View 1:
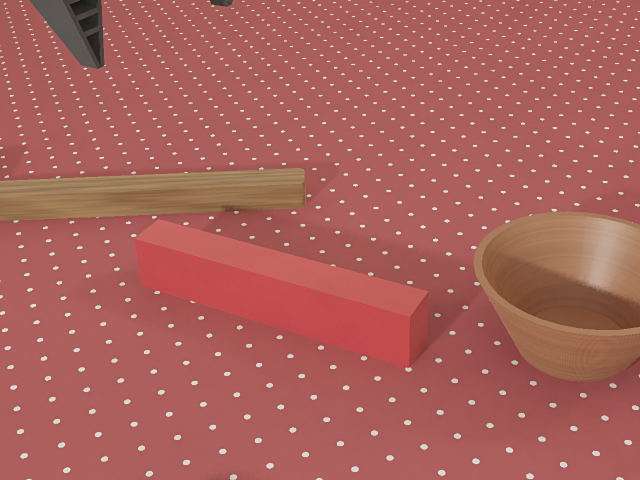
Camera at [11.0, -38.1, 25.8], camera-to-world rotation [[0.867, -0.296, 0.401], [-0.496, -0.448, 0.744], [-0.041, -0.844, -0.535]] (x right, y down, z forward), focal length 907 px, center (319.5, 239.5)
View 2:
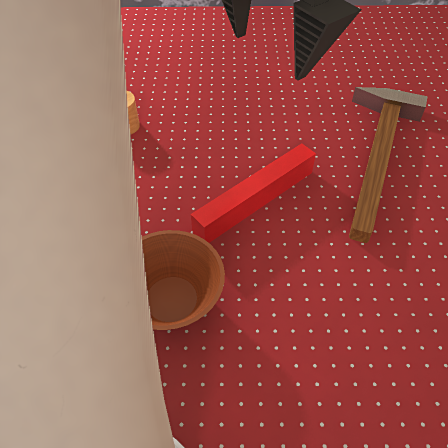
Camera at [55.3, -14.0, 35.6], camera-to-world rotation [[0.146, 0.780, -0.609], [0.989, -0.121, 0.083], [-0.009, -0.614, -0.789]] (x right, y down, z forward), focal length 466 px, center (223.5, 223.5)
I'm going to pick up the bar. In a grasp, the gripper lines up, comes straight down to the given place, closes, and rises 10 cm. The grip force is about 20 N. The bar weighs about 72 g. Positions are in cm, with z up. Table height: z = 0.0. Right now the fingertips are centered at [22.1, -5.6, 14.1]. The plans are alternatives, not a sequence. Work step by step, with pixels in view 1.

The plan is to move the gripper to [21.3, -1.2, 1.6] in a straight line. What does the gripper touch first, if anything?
Path of the gripper's tip: [161, 32] to [148, 256]
Height above the table: 14.1 cm to 1.6 cm
Nothing is in the way.
Answer: Nothing

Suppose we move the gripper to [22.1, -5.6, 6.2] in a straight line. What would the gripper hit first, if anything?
Path of the gripper's tip: [161, 32] to [186, 208]
Height above the table: 14.1 cm to 6.2 cm
Nothing is in the way.
Answer: Nothing

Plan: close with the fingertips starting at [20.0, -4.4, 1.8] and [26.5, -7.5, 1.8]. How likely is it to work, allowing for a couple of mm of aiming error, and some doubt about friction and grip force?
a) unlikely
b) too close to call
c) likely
Open fingertips: [146, 294] and [303, 281]
Their height above the table: 1.8 cm
Way in: a finger hits the bar at [309, 260].
Answer: a

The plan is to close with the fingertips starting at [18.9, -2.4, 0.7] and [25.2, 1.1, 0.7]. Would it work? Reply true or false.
Open fingertips: [112, 299] and [205, 228]
Their height above the table: 0.7 cm
Way in: clear.
The fingers overlap it by 2.1 cm from their tips.
Width at the pads: 1.9 cm
Once gripped, the pads press on it head-on.
Weight: about 72 g
Center of mass: [274, 288], 7.1 cm horizontally from the middle of where it's gripped
The pads can hold that.
Answer: true
